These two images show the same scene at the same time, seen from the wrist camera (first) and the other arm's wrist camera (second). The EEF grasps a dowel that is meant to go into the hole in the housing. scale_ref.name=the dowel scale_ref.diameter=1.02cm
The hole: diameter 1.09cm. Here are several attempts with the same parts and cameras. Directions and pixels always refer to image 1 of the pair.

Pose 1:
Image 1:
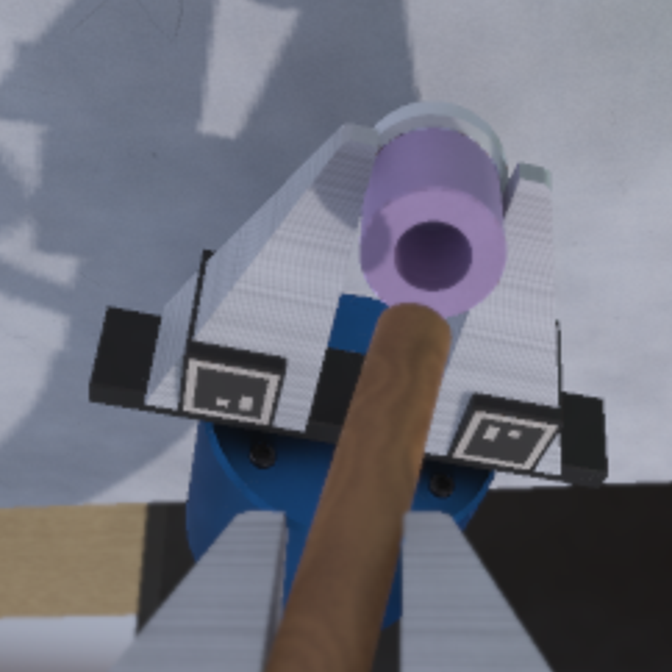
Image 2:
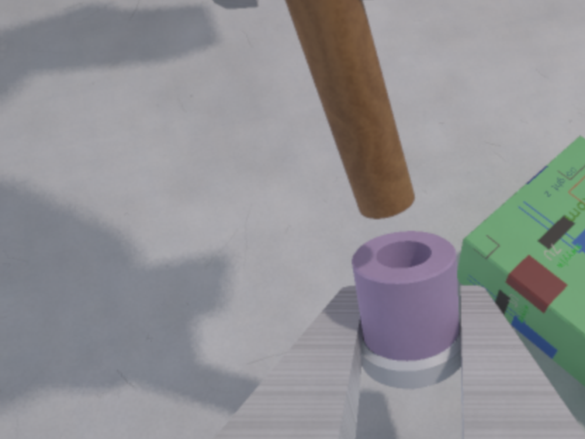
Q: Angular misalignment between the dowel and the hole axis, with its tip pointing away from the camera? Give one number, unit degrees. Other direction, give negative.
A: -5.4
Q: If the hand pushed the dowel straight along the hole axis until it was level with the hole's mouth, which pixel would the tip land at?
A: x=414, y=282

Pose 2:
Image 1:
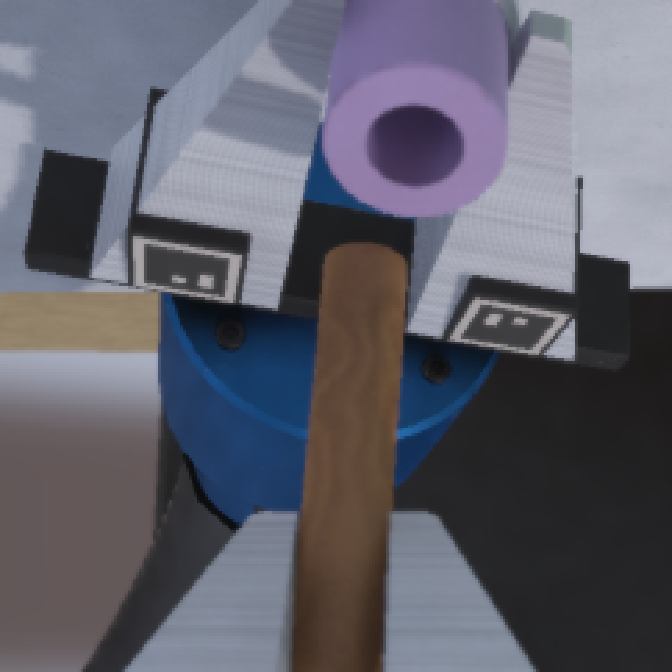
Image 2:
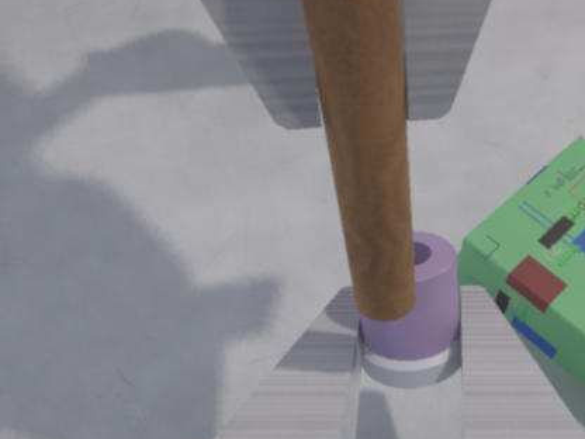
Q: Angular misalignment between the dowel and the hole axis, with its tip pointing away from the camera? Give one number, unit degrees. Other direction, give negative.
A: -14.0
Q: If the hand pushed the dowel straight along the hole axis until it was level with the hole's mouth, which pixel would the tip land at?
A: x=366, y=258

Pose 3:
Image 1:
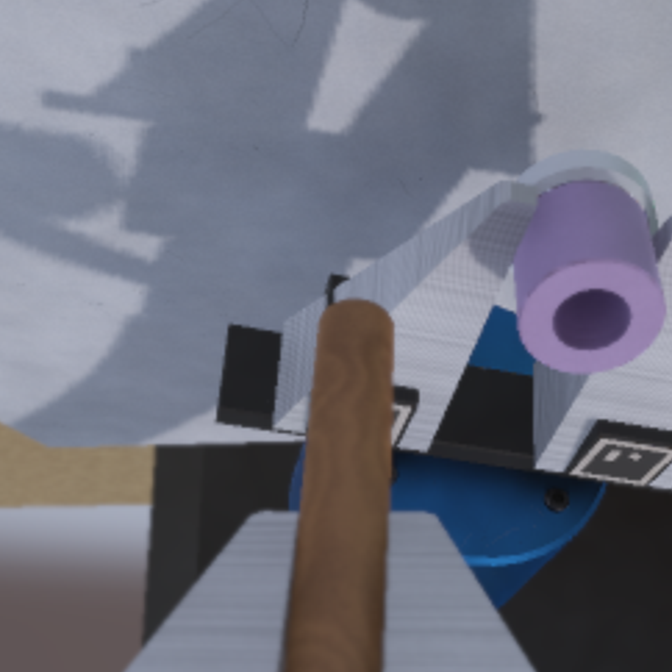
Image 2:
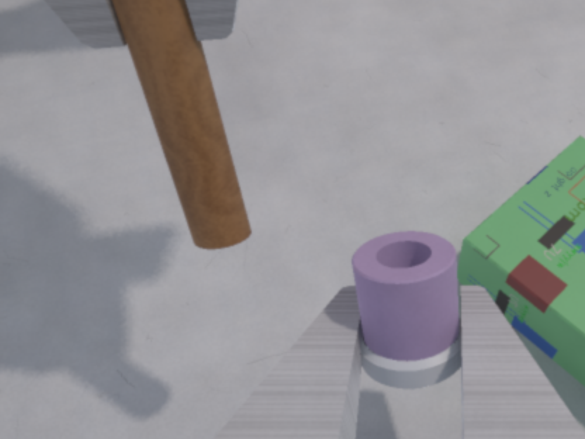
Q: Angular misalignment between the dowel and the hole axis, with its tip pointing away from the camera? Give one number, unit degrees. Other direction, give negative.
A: 0.0
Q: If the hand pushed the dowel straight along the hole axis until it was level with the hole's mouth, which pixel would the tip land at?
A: x=358, y=294
